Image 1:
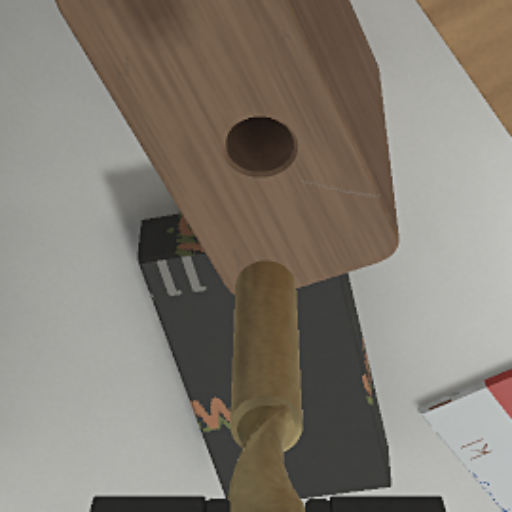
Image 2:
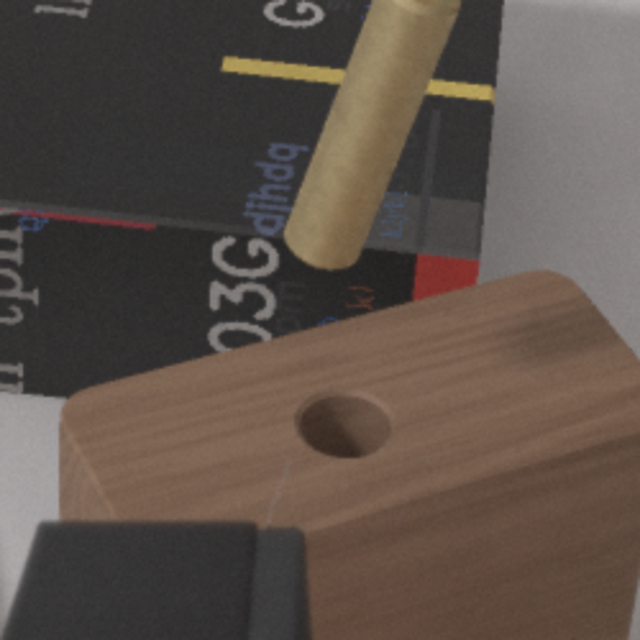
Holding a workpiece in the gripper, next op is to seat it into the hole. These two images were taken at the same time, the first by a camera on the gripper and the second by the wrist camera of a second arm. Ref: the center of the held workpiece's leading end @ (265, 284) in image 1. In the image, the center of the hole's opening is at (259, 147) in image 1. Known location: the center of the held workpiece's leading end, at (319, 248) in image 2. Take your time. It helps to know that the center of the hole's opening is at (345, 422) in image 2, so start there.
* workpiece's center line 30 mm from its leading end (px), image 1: (266, 444)
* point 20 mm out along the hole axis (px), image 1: (258, 256)
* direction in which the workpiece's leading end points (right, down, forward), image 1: [0.00, -0.46, 0.89]
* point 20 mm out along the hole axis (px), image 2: (360, 249)
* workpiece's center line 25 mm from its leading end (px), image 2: (412, 13)
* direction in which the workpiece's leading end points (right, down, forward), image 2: [-0.33, 0.79, 0.52]
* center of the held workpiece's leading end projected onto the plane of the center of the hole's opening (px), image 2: (306, 427)
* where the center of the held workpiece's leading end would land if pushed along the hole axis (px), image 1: (265, 170)
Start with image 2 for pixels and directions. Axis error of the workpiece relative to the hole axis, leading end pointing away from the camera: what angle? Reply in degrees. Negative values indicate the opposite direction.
-1
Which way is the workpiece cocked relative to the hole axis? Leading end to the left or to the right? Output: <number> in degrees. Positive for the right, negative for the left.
-14
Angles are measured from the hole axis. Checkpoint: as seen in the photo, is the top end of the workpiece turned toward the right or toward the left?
right
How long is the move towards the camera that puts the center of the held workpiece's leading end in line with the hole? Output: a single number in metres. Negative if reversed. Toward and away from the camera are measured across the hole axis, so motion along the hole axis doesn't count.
-0.0011
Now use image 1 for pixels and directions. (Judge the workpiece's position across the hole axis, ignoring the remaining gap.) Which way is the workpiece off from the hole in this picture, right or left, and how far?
Right, 0.8 mm
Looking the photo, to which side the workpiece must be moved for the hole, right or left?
Left
